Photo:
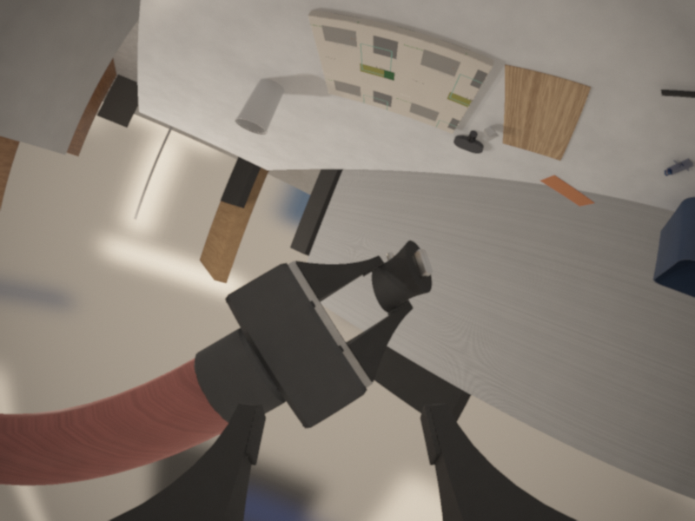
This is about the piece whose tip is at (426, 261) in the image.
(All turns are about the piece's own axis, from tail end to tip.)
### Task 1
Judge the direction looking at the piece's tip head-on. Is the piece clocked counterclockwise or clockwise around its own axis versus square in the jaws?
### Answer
Clockwise
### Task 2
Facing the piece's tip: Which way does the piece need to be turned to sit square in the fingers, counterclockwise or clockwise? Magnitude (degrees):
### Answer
Counterclockwise, 22 degrees
